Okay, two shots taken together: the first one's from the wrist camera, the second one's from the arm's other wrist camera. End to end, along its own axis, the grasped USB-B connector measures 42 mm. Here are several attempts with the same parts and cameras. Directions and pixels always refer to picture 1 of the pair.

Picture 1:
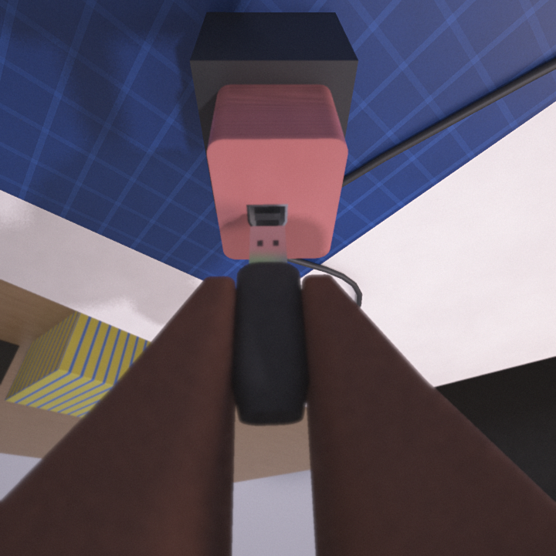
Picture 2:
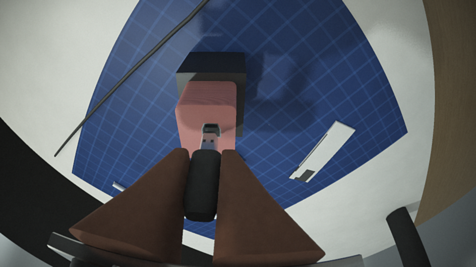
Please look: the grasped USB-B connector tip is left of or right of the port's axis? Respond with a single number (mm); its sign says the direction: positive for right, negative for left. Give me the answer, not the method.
0

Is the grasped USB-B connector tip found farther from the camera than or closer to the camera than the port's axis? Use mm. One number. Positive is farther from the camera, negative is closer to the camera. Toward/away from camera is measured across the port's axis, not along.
0
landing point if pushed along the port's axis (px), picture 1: [267, 218]

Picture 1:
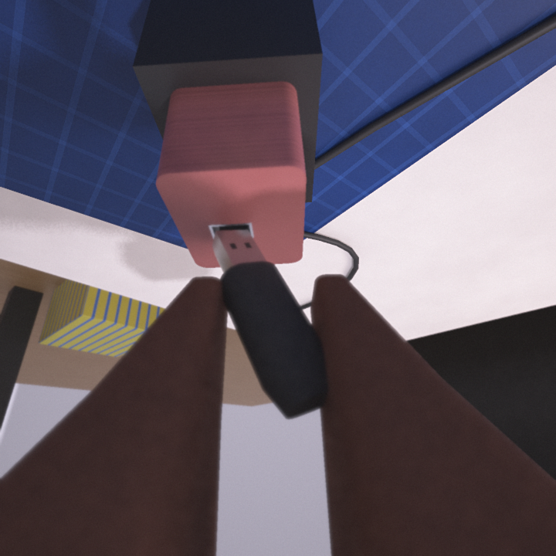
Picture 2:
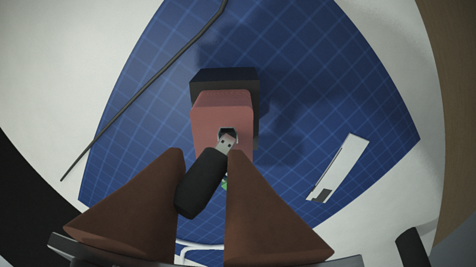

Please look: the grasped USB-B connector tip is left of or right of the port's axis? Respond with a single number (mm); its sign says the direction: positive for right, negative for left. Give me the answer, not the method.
-1

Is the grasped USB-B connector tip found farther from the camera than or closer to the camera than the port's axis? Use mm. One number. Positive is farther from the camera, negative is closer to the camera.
-1
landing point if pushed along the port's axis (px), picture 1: [228, 232]

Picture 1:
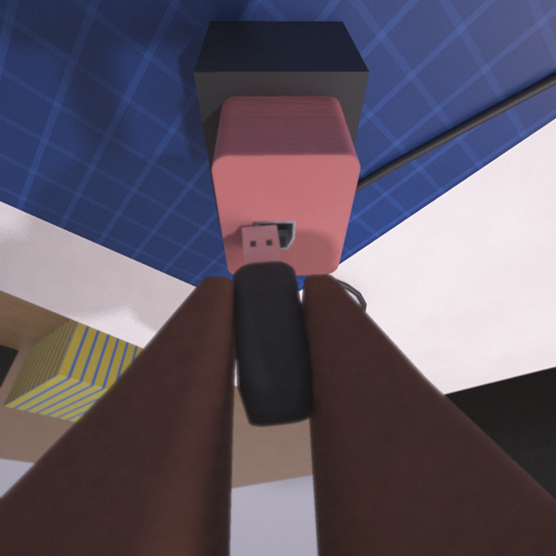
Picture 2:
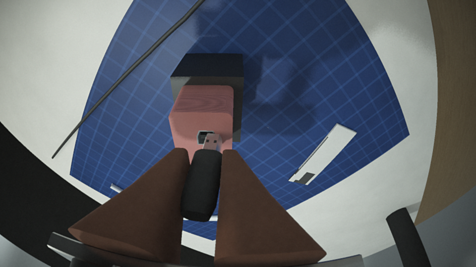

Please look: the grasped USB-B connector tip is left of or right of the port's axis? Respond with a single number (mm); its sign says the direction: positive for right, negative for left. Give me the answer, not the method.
-3

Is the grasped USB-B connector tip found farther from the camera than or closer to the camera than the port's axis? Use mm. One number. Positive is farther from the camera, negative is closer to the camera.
0
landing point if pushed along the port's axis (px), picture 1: [259, 235]
